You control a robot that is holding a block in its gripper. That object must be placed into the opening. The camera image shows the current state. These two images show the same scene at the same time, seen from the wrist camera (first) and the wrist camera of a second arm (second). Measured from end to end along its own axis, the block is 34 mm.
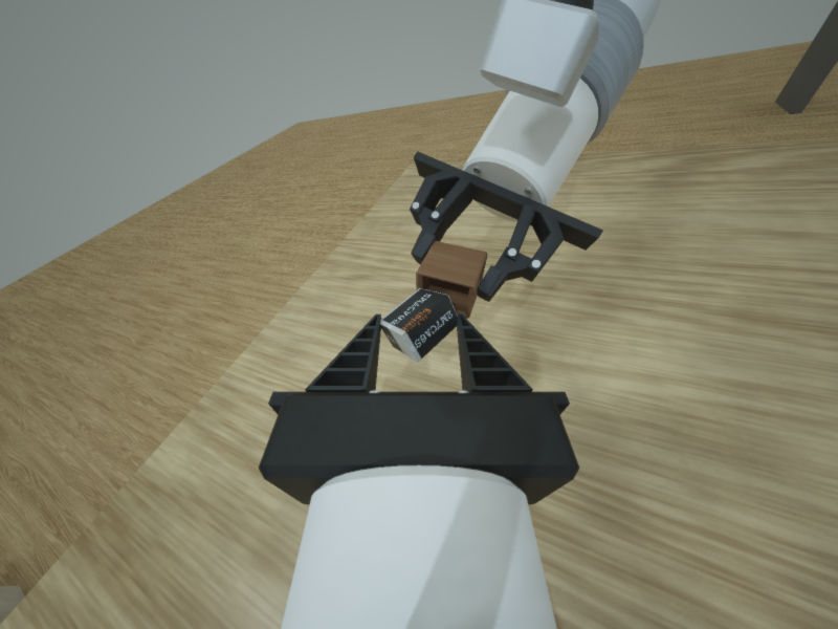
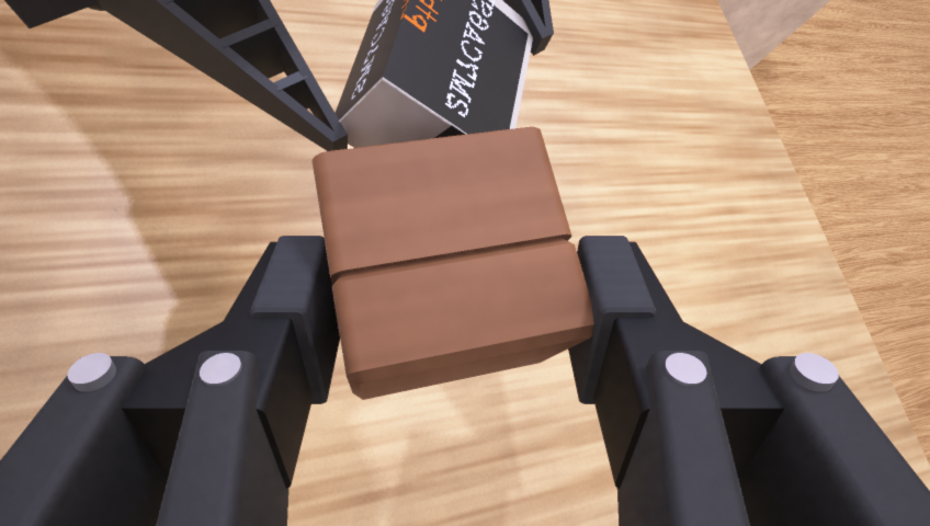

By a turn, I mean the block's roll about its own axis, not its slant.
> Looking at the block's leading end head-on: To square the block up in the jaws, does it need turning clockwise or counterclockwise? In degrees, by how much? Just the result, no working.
Counterclockwise, 35 deg
